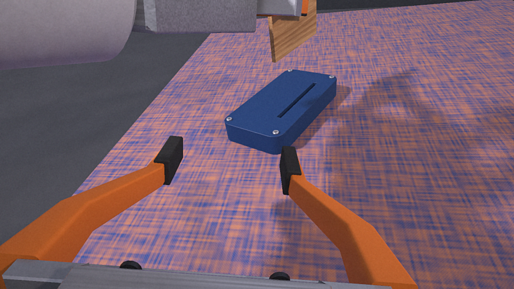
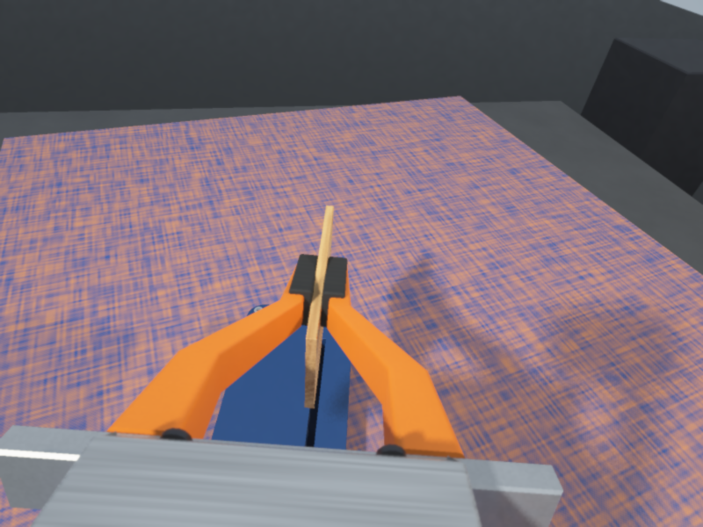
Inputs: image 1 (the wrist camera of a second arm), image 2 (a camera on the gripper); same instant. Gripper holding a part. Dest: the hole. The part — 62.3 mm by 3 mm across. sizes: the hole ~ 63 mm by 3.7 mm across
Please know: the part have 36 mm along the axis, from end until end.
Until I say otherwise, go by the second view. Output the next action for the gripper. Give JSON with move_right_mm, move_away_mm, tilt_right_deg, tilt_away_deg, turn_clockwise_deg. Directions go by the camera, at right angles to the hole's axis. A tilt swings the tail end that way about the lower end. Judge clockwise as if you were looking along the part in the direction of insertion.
{"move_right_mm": -0.1, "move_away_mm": -0.2, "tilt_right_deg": 0, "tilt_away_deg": 0, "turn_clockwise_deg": 0}
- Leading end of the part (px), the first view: [296, 46]
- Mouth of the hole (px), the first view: [298, 98]
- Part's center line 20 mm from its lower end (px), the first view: [294, 19]
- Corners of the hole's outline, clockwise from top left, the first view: [276, 116], [313, 82], [317, 82], [280, 117]
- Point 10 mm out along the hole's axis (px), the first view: [297, 87]
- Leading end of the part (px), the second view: [318, 332]
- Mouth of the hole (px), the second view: [315, 395]
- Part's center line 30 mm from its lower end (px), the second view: [321, 275]
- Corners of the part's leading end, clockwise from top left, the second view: [322, 274], [329, 275], [313, 408], [304, 407]
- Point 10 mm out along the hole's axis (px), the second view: [316, 382]
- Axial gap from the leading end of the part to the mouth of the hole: 44.0 mm
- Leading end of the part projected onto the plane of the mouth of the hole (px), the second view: [315, 395]
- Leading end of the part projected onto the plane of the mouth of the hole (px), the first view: [298, 98]
